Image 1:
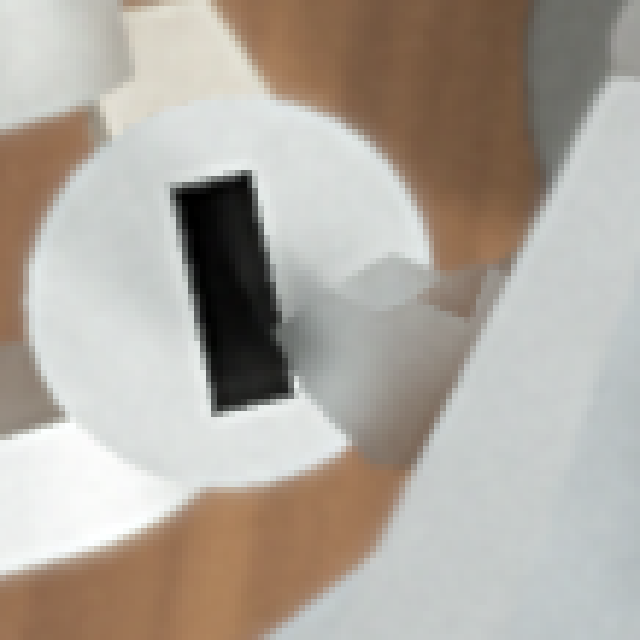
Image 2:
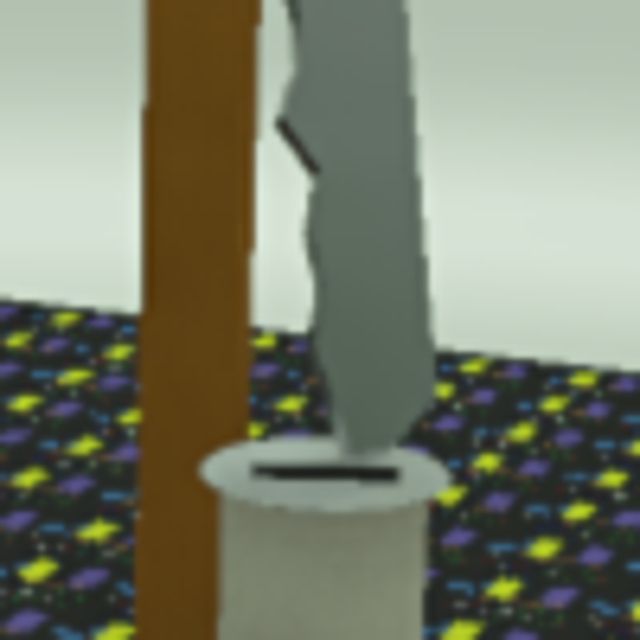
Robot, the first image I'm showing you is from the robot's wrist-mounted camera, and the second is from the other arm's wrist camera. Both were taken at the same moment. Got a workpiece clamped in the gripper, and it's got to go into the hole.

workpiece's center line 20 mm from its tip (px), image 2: (340, 113)
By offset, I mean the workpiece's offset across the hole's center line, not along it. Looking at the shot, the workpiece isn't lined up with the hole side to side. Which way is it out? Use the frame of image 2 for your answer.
Right
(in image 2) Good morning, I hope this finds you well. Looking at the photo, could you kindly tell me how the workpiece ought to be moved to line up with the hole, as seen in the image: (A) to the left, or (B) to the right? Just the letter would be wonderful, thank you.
A
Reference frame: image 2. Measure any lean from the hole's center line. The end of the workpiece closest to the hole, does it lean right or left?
It leans right.
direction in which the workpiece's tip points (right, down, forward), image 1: [-0.58, 0.09, 0.81]
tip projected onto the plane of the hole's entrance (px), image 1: (317, 338)
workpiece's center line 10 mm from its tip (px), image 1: (439, 345)
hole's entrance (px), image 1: (232, 292)
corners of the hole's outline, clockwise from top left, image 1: (168, 185), (253, 168), (296, 397), (212, 416)
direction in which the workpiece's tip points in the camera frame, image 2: [0.08, 1.00, -0.01]
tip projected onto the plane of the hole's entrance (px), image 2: (366, 461)
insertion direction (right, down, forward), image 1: [-0.30, -0.09, 0.95]
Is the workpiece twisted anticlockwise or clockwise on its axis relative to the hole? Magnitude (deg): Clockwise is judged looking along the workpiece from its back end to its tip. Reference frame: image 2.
anticlockwise, 13°
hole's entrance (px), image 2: (326, 473)
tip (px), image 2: (366, 451)
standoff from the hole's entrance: 1 mm
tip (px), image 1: (319, 341)
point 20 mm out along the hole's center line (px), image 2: (338, 130)
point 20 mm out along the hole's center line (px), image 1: (290, 419)
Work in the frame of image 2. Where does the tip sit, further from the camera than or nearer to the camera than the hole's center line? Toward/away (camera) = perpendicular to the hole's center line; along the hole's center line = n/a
further
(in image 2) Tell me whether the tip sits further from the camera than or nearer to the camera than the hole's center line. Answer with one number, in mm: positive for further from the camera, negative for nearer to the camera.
3
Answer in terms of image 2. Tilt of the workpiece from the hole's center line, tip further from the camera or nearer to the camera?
nearer
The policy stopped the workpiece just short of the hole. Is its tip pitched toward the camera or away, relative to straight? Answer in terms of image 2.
Its tip is pitched toward the camera.
